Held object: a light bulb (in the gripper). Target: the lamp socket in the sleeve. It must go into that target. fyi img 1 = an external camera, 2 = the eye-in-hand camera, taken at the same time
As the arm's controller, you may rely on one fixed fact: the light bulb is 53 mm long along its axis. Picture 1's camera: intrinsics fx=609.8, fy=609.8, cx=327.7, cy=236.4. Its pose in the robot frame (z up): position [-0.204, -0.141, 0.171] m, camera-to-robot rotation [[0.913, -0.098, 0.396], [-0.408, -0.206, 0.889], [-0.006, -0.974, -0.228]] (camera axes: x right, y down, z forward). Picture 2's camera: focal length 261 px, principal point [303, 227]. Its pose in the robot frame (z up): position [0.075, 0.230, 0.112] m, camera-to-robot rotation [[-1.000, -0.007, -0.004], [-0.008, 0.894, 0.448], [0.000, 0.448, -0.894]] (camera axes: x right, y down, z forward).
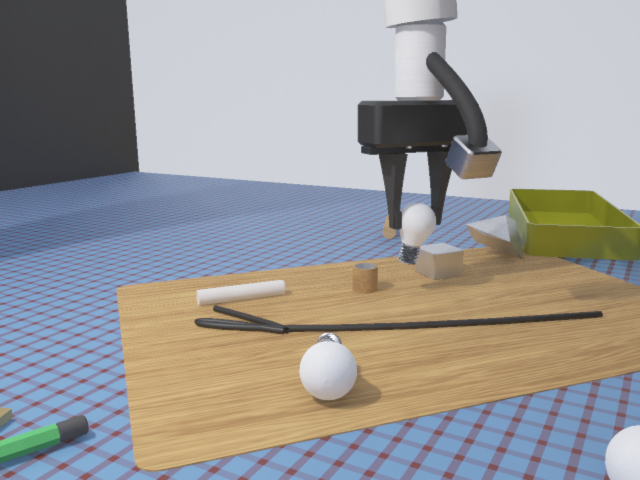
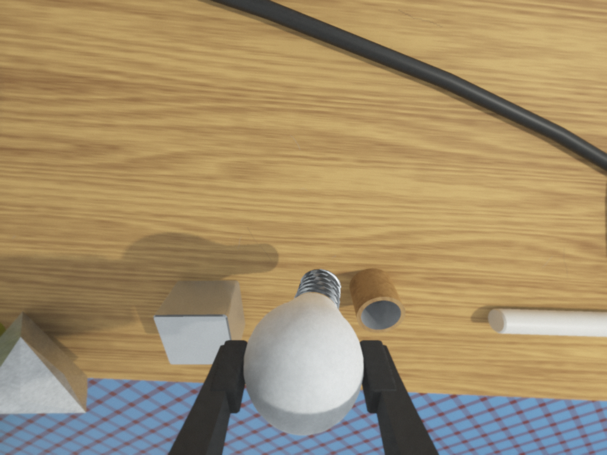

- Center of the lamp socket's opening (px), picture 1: [365, 266]
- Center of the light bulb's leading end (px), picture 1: [406, 262]
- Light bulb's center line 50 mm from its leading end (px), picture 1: [420, 206]
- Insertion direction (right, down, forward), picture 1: [0.01, 0.97, 0.23]
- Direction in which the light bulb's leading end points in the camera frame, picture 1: [-0.20, 0.96, 0.22]
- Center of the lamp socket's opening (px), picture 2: [380, 315]
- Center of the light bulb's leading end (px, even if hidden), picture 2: [320, 285]
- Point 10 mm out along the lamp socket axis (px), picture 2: [387, 332]
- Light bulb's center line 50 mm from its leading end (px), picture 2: [293, 406]
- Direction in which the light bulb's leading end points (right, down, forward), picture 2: [0.19, -0.37, 0.91]
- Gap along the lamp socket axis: 5.5 mm
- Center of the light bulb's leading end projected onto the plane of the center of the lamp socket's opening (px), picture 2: [319, 277]
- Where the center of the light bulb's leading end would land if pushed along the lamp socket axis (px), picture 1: [406, 268]

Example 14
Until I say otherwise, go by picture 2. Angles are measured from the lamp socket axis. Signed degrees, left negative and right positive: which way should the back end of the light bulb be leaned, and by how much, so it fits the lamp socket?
+9°

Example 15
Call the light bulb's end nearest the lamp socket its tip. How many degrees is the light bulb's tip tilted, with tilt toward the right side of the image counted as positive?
9°

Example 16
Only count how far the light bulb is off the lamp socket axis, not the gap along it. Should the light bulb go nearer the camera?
No

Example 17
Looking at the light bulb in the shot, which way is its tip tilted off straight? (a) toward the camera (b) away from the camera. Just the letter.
b
